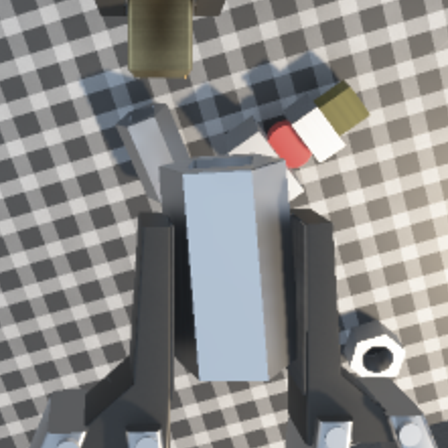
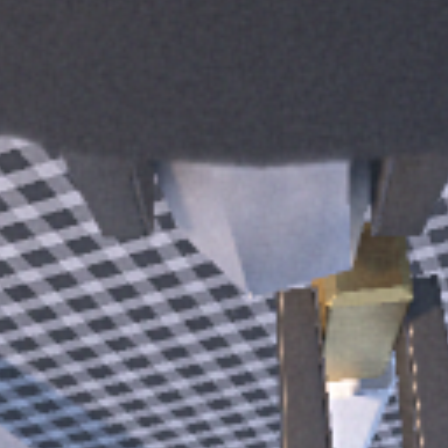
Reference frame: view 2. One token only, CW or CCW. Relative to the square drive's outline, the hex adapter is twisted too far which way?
CCW
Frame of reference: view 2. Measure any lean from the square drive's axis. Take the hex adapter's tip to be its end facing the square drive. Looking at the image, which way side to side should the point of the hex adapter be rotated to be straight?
Left
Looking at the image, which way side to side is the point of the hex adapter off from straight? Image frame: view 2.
Right
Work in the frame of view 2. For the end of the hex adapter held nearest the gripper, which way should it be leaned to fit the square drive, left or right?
right
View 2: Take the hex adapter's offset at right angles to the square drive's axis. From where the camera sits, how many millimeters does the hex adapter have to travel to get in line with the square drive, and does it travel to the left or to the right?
13.0 mm, to the right
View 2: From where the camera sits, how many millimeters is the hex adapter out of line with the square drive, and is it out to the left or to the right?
13.0 mm, to the left
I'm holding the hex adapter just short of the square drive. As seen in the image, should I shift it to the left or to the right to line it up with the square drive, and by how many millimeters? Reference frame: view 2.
To the right, 13.0 mm
